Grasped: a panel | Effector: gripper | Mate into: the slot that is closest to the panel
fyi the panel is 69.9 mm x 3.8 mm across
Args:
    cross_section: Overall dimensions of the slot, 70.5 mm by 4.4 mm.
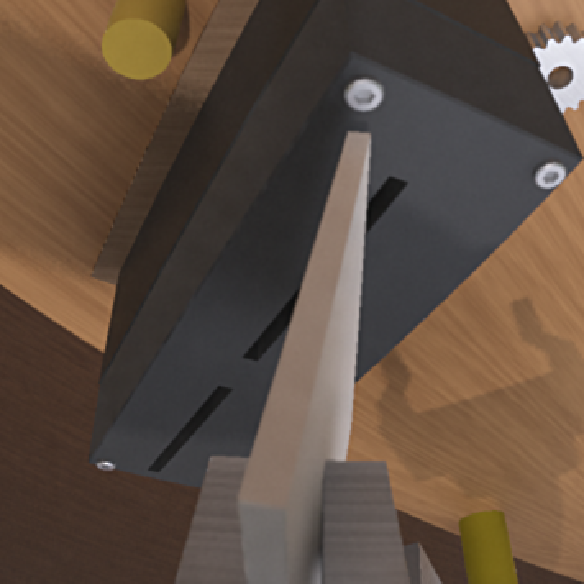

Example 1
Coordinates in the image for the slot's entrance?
(313, 283)
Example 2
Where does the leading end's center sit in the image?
(350, 301)
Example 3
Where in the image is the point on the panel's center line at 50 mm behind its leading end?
(307, 515)
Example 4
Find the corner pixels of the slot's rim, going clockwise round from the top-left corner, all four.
(389, 175), (408, 182), (257, 361), (241, 357)
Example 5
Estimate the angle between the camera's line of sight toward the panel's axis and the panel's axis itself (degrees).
37.3°
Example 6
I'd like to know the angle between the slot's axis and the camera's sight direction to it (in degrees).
51.8°
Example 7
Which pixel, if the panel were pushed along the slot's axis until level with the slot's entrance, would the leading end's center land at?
(344, 239)
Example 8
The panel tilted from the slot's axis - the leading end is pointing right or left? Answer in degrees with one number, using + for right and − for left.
10.0
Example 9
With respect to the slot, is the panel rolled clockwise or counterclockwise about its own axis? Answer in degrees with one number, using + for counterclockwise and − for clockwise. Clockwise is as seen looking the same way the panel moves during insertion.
27.5
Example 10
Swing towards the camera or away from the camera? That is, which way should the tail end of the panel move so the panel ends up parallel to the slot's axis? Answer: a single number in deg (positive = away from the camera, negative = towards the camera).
16.9
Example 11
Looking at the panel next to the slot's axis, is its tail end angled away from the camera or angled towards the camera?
towards
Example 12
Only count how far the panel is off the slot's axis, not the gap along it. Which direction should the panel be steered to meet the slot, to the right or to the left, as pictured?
It should be steered to the left.
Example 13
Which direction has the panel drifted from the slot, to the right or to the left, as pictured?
It has drifted to the right.
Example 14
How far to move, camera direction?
14 mm away from the camera.
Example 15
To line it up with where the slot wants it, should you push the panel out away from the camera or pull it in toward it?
Push out
